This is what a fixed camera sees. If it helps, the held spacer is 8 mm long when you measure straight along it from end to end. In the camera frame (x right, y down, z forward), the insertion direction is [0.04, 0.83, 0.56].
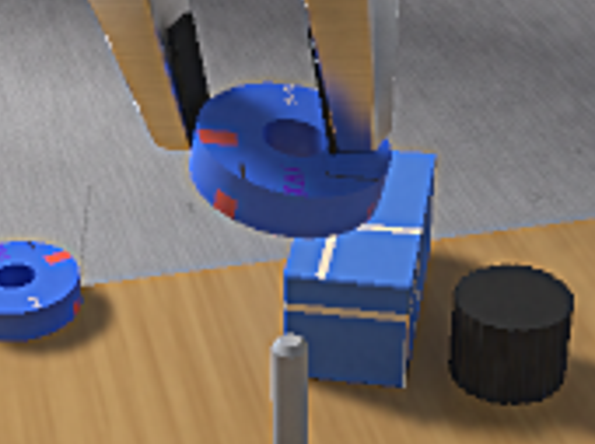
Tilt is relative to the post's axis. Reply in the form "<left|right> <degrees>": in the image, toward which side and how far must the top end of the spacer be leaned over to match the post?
left 11
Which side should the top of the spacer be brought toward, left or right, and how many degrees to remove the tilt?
Left, 11°
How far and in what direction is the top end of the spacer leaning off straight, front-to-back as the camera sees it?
5° toward the camera
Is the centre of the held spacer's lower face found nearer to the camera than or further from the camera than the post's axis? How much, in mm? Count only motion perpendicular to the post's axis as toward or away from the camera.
Nearer, 2.2 mm
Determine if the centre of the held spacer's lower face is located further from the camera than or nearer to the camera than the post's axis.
Nearer
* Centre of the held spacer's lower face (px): (284, 179)
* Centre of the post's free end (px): (290, 340)
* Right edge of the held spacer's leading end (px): (379, 194)
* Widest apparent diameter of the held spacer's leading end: 193 px
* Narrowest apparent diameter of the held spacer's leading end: 109 px
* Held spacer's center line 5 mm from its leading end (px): (290, 155)
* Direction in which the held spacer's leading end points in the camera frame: [-0.15, 0.76, 0.63]
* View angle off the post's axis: 54°
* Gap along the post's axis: 34.5 mm
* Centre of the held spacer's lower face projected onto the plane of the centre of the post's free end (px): (284, 347)
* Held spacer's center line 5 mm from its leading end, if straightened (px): (284, 153)
